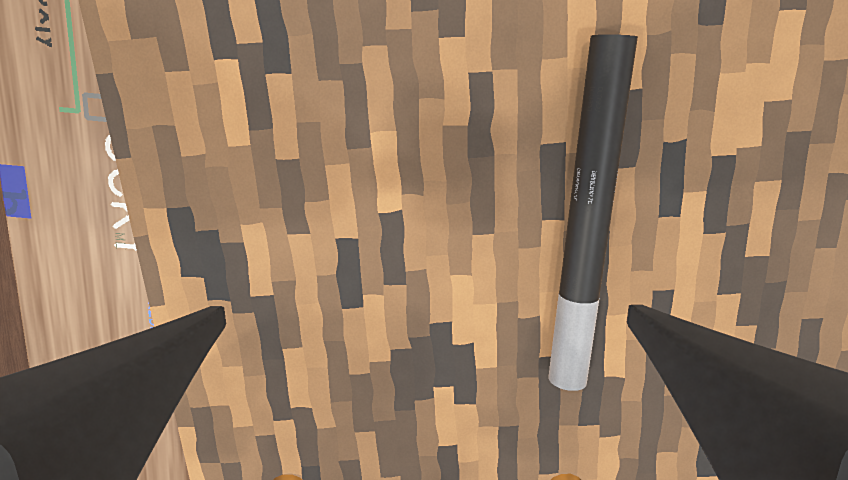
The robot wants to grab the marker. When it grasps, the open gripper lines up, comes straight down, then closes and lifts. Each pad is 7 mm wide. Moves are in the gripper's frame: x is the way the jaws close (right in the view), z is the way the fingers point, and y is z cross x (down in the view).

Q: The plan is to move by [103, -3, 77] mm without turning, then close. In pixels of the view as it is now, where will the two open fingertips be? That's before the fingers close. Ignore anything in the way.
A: [545, 224] and [814, 223]

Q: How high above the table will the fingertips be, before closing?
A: 2 mm

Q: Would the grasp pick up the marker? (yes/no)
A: yes

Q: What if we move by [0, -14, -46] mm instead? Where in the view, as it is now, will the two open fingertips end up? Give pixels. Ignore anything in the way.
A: [124, 355] and [729, 353]

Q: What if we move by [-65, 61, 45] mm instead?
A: [117, 406] and [398, 406]

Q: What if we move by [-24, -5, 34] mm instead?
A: [186, 255] and [517, 254]

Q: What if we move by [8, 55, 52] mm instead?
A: [309, 384] and [585, 383]

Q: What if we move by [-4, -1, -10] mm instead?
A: [194, 330] and [624, 328]

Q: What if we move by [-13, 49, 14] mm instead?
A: [218, 434] and [555, 434]

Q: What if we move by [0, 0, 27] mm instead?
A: [255, 278] and [597, 277]
